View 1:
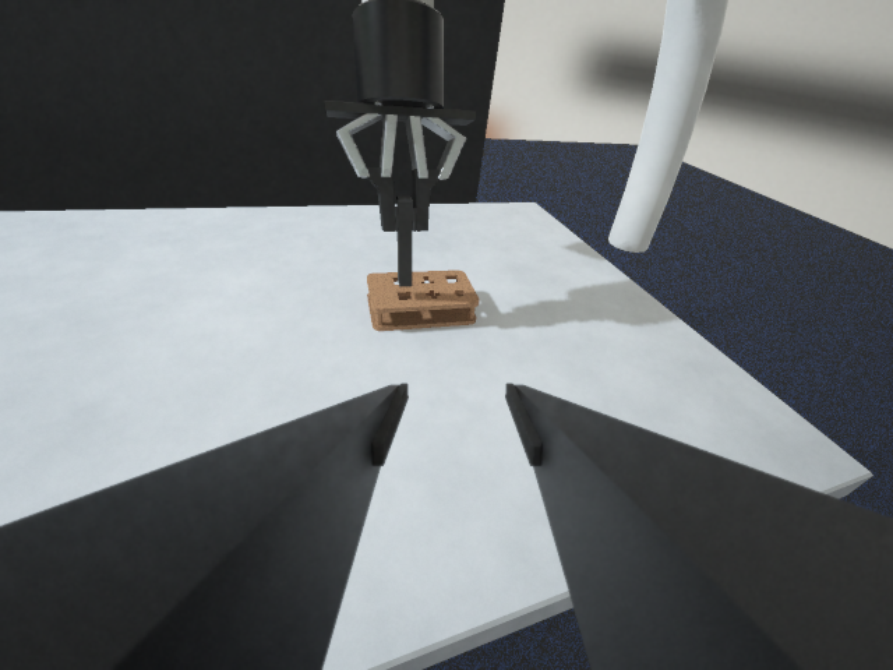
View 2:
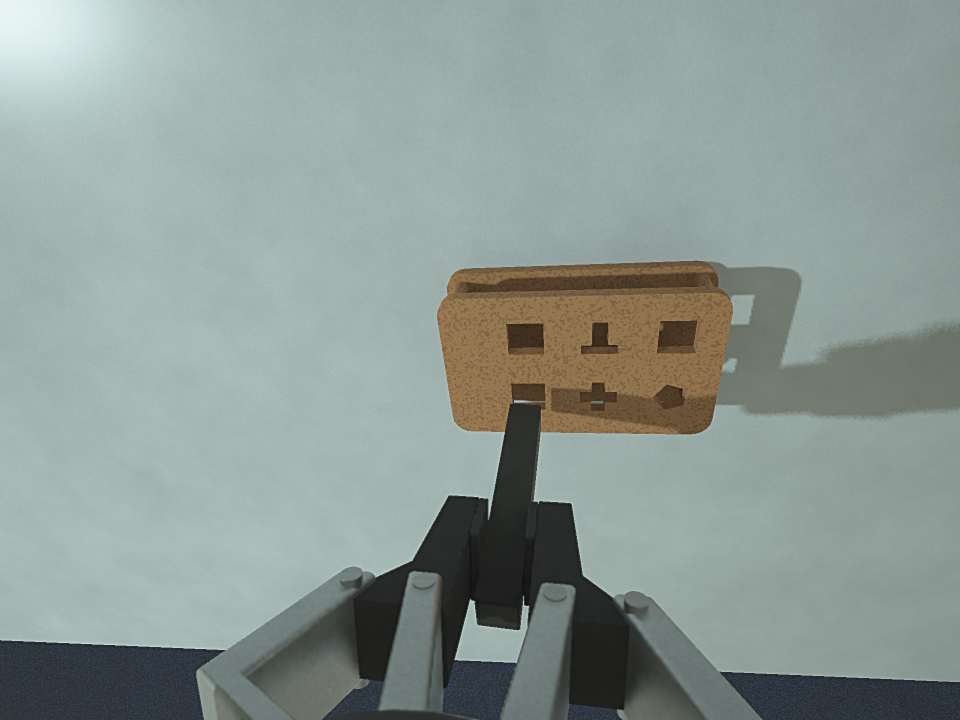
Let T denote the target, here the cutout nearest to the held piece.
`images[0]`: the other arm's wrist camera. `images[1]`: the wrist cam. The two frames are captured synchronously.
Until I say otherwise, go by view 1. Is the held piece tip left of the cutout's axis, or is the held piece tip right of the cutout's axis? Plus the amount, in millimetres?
0.5 mm left
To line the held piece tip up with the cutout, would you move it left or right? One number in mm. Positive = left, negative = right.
-0.5
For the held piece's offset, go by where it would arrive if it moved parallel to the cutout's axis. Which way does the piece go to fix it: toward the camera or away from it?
Toward the camera, 1.0 mm.
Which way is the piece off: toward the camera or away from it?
Away from the camera, 1.0 mm.
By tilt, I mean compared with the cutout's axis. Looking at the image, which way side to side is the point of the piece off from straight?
Right
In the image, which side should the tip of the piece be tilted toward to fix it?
Left
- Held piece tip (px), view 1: (404, 283)
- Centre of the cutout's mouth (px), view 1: (405, 295)
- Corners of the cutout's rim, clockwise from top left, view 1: (397, 292), (410, 291), (413, 299), (399, 300)
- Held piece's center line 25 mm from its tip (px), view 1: (404, 257)
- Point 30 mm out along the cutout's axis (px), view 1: (406, 264)
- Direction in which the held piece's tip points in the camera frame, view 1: [-0.08, 0.77, 0.63]
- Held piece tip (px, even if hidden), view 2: (525, 415)
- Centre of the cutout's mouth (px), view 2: (528, 396)
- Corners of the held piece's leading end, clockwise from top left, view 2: (511, 404), (539, 405), (539, 426), (512, 424)
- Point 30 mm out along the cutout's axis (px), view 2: (523, 456)
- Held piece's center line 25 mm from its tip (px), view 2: (518, 468)
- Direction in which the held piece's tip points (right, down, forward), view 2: [0.16, -0.57, 0.81]
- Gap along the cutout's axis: 11.5 mm
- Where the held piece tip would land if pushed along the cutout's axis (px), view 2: (527, 394)
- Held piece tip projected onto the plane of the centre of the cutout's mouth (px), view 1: (404, 295)
